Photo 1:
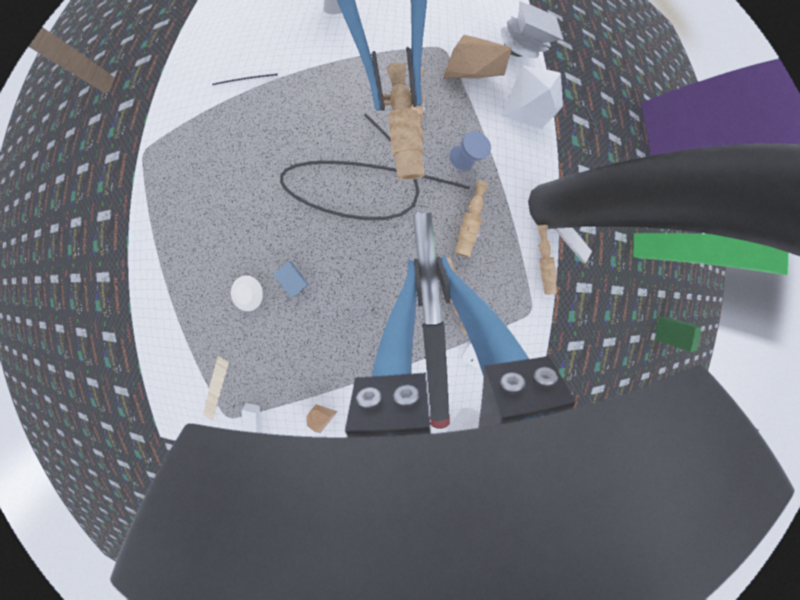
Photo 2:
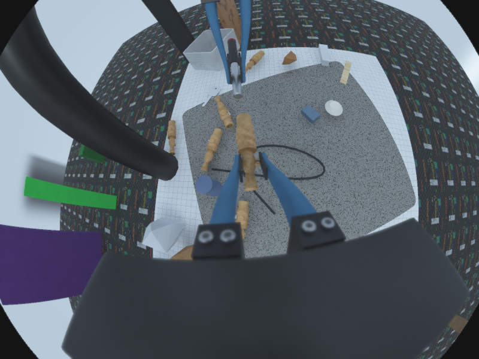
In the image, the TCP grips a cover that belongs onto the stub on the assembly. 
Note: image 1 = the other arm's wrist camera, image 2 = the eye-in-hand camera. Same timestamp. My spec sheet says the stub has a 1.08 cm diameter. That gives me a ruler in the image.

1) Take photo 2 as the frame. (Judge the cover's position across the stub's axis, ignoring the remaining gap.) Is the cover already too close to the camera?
No

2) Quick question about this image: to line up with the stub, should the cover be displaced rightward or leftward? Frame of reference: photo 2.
It should be displaced leftward.
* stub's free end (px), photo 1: (422, 212)
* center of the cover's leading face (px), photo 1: (411, 176)
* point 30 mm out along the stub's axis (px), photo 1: (415, 160)
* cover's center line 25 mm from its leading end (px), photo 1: (406, 138)
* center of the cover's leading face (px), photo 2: (243, 117)
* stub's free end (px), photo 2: (238, 96)
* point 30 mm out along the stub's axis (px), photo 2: (240, 117)
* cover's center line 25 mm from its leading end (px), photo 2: (245, 136)
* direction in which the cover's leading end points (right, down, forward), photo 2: [-0.08, -0.96, 0.26]
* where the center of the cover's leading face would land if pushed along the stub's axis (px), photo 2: (241, 102)
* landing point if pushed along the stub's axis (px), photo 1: (415, 214)
